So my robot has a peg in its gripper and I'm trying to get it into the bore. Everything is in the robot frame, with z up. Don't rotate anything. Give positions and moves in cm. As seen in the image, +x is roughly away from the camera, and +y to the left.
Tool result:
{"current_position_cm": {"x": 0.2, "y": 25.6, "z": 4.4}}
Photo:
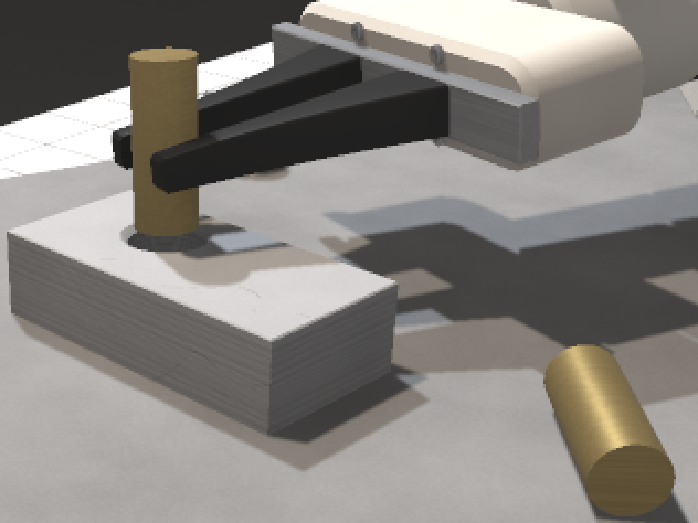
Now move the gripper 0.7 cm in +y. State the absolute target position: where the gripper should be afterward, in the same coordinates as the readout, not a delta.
{"x": 0.2, "y": 26.3, "z": 4.4}
